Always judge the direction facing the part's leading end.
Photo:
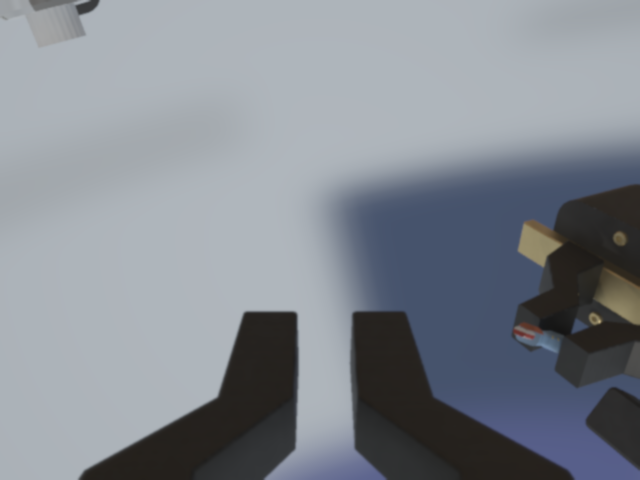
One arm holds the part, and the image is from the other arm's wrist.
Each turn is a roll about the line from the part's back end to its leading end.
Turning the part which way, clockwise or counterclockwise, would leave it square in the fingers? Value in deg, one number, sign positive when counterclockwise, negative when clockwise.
-15
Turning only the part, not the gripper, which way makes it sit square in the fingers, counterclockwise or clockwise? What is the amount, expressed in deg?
clockwise, 15°
